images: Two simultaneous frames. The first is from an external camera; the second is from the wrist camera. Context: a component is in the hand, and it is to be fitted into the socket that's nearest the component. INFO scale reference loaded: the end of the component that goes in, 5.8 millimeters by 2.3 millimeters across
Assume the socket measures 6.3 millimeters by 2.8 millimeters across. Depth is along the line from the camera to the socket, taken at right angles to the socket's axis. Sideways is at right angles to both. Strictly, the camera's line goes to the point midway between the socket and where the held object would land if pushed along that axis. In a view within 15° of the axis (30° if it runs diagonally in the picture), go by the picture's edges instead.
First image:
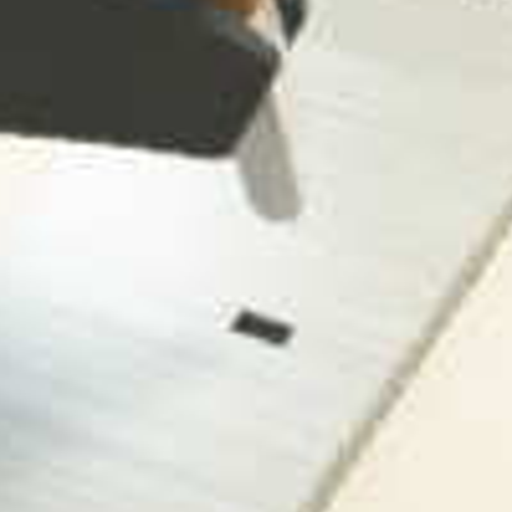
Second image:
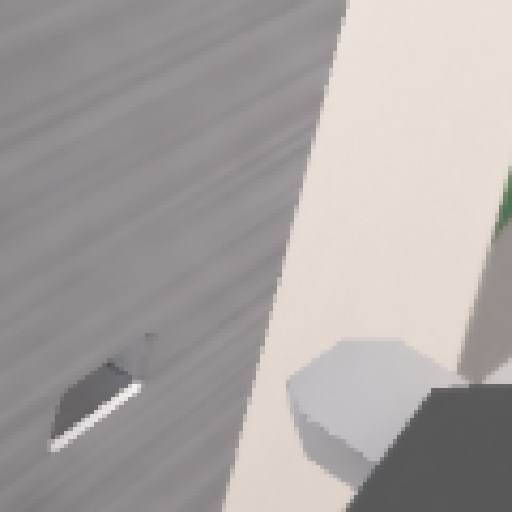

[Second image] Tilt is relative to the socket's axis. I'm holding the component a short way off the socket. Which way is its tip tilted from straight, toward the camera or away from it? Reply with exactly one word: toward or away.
away

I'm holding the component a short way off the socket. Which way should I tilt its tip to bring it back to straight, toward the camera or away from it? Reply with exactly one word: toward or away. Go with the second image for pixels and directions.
toward

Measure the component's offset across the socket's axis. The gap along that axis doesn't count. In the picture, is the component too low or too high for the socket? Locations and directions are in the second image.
It's too high in the picture.

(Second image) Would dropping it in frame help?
Yes

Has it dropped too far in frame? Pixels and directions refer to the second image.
No

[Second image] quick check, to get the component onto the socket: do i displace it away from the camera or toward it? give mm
away from the camera, 3.8 mm

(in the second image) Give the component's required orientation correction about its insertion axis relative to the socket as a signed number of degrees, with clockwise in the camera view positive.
14°

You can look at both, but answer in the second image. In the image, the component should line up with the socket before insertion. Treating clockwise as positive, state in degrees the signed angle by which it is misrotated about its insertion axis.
-14°

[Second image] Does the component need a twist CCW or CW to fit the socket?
It needs a 14° twist CW.
